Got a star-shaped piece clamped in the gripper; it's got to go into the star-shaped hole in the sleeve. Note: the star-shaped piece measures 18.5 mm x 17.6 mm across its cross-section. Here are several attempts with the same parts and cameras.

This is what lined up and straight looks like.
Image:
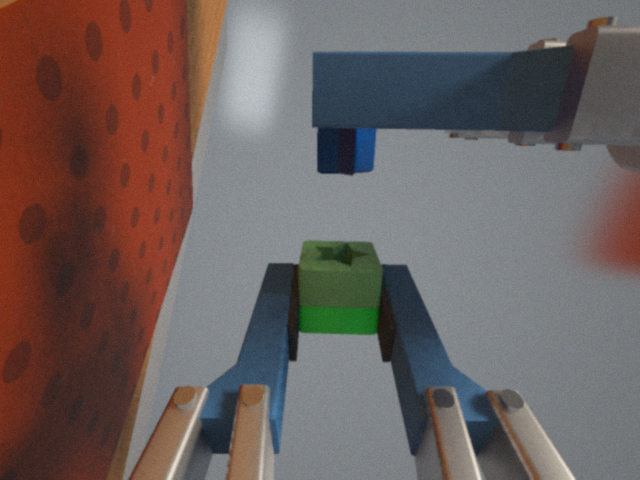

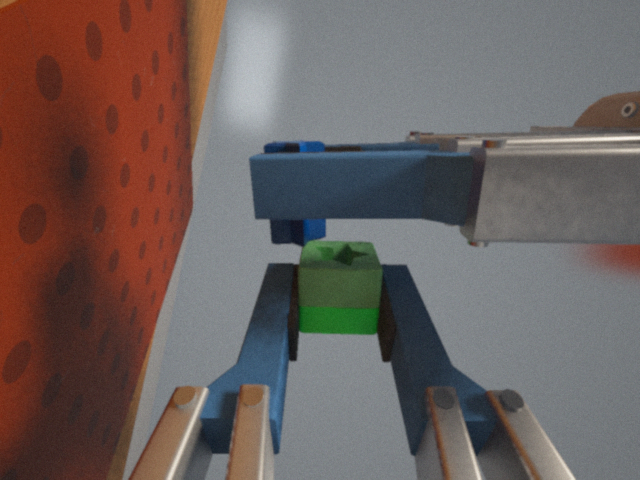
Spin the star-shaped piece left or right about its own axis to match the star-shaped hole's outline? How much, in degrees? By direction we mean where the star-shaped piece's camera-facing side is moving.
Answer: Right, 0.1°
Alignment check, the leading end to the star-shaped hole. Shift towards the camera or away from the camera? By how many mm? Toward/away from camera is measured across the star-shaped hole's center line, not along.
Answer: Away, 0.1 mm
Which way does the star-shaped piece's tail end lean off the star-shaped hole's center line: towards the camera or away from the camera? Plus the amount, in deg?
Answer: Towards, 0.2°
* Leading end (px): (297, 239)
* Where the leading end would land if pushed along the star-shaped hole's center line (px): (297, 253)

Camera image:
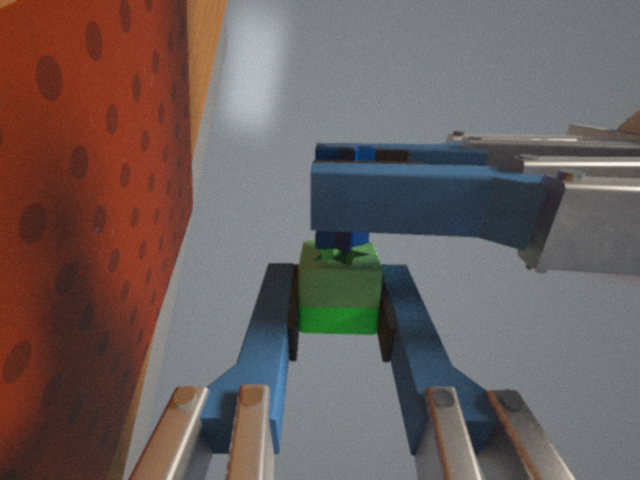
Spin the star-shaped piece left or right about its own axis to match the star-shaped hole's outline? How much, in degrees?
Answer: 0.0°
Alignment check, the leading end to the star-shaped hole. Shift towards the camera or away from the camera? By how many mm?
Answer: Away, 2.5 mm
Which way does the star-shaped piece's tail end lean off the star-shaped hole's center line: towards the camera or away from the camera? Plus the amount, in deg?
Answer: Towards, 0.1°
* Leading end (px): (339, 244)
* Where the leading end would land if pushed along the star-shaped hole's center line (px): (338, 256)

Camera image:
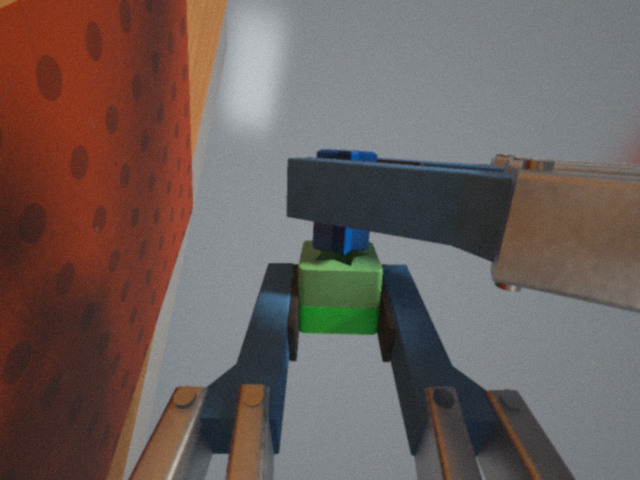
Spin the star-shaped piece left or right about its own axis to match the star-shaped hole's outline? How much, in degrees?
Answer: Right, 11.7°
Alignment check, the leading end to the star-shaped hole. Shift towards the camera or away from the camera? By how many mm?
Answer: Away, 1.7 mm
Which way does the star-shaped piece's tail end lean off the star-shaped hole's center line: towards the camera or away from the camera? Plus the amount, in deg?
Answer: Away, 2.8°
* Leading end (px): (339, 247)
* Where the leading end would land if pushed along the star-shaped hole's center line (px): (338, 255)

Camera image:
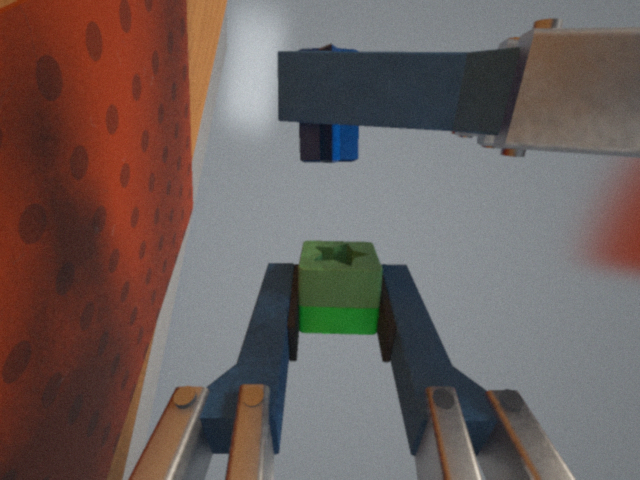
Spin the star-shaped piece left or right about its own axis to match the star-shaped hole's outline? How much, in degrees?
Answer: Right, 10.9°
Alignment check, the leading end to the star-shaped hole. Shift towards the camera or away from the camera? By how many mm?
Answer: Towards, 4.1 mm
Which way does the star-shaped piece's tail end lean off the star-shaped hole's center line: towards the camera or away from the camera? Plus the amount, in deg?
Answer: Away, 2.9°
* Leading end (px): (328, 161)
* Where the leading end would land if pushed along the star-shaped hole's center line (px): (326, 248)
